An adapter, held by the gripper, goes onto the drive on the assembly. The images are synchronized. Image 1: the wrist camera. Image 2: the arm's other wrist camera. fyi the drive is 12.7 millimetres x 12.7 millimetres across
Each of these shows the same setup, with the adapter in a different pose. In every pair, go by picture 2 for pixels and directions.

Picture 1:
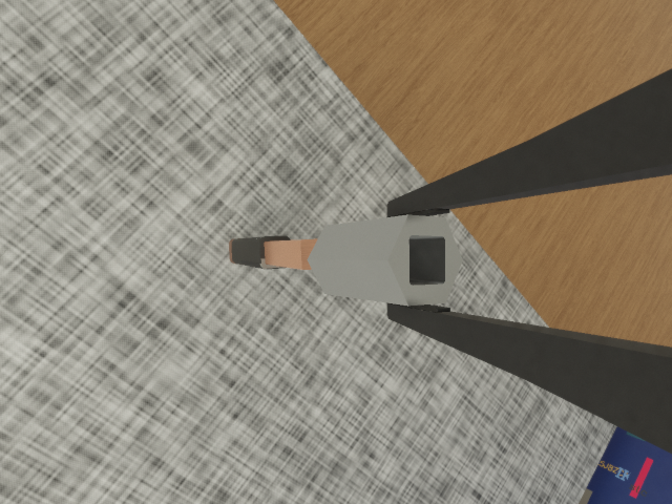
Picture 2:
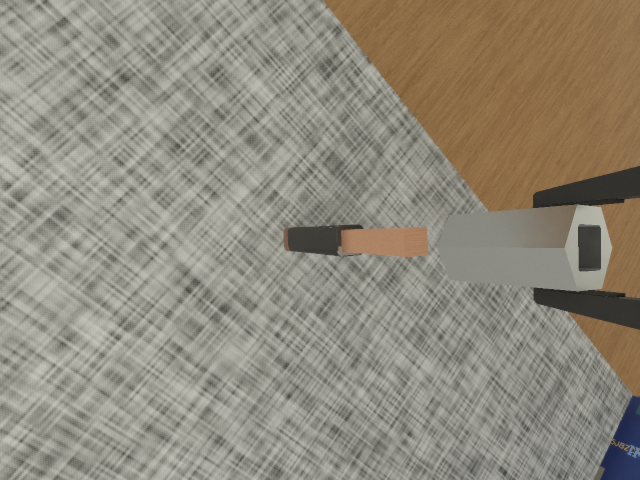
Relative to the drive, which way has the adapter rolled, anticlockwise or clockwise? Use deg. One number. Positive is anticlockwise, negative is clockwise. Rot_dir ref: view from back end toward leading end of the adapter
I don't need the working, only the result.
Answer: -4
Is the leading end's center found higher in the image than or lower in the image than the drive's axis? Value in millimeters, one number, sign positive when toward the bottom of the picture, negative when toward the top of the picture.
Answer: +1.6
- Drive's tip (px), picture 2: [416, 242]
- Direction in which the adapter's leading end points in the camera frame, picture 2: [-0.53, 0.01, 0.85]

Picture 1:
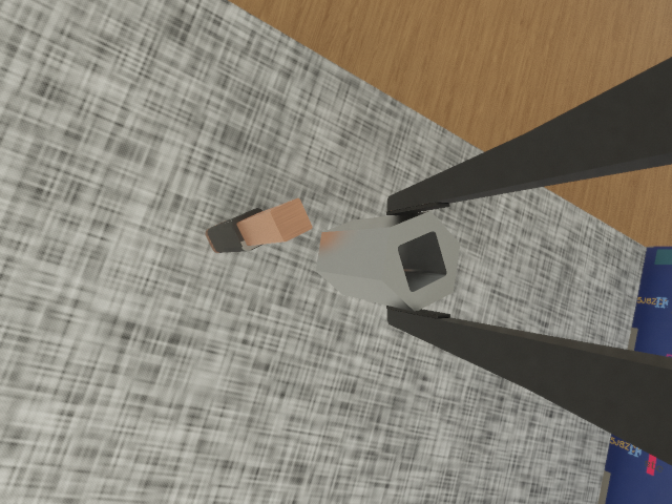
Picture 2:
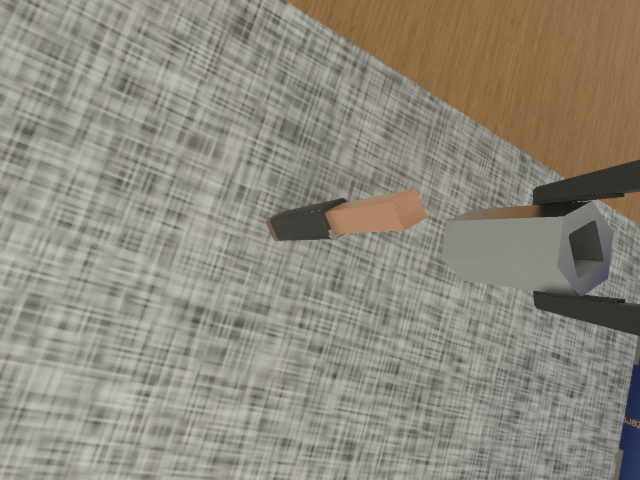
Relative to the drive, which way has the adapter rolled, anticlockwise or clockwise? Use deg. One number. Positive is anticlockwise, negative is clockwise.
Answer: -6
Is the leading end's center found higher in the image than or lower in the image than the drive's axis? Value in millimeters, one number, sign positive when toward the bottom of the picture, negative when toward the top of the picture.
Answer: +14.9
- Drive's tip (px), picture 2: [410, 209]
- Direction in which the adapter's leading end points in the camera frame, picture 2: [-0.43, -0.01, 0.90]
